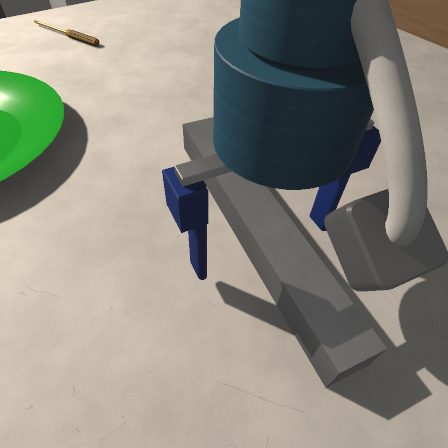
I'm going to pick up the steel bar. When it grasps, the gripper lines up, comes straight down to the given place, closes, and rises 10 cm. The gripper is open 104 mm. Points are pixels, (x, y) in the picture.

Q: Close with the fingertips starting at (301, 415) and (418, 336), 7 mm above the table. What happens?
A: It swings in the fingers, since they grip too far from its center of mass.
